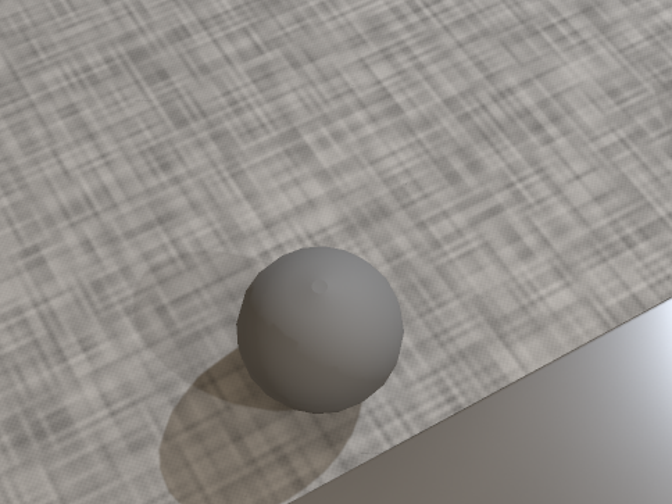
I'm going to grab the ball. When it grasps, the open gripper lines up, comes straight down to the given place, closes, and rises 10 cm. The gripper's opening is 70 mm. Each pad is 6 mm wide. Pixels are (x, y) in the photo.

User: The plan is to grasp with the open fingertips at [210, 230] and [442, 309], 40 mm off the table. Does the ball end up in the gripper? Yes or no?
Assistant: No
